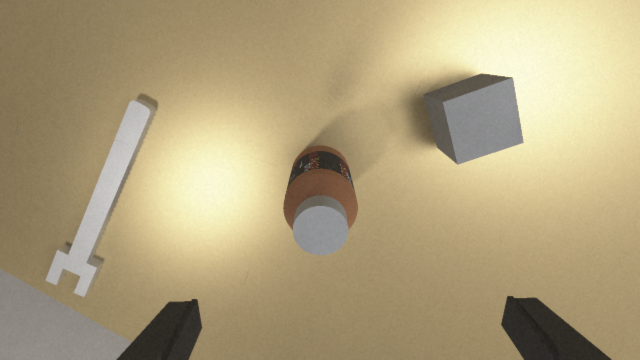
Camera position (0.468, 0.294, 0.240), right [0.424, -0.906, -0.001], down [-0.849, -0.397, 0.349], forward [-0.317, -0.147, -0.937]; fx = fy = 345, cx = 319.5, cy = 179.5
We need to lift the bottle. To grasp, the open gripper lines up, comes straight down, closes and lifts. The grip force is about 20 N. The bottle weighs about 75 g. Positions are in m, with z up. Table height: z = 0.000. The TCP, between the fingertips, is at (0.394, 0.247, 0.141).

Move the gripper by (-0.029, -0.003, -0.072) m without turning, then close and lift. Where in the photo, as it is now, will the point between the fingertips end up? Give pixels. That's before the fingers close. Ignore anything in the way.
(323, 261)

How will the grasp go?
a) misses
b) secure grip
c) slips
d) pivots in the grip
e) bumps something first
a
